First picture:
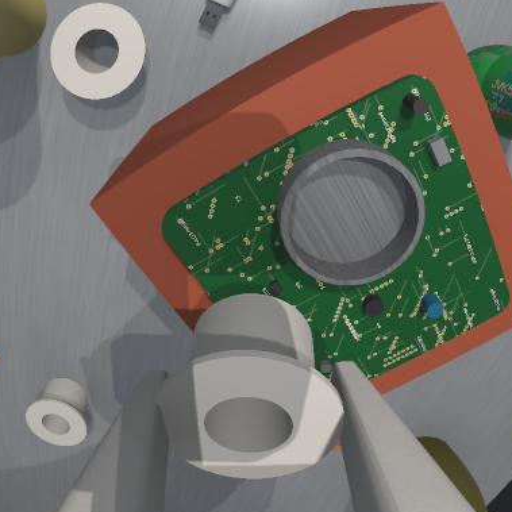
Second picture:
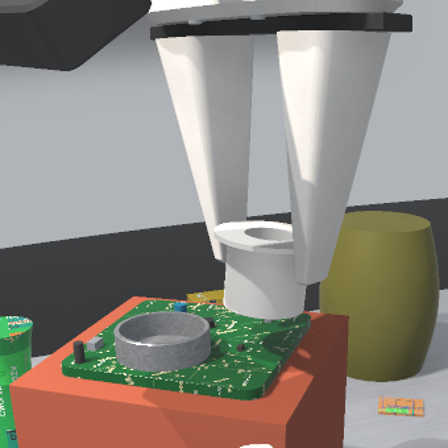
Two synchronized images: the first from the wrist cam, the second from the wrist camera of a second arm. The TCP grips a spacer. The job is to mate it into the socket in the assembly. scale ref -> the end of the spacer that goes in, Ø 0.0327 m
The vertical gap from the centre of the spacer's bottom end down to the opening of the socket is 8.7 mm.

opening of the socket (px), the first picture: (355, 221)
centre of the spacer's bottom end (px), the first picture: (252, 342)
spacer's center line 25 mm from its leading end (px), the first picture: (249, 411)
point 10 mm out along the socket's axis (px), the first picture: (364, 237)
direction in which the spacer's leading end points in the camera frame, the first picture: [-0.01, -0.59, 0.80]
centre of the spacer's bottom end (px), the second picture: (263, 305)
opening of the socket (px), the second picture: (161, 326)
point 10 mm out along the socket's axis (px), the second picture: (160, 303)
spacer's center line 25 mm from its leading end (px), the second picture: (269, 245)
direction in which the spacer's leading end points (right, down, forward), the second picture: [-0.06, 0.92, 0.39]
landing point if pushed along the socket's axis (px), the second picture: (263, 325)
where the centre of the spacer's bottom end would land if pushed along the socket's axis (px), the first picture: (251, 324)

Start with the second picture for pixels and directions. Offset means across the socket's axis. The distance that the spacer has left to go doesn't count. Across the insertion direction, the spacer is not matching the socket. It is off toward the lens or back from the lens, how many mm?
Toward the lens, 1.9 mm.

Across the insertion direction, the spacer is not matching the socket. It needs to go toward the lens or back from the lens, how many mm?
Back from the lens, 1.9 mm.

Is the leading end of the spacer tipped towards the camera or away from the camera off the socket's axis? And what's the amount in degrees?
away, 1°
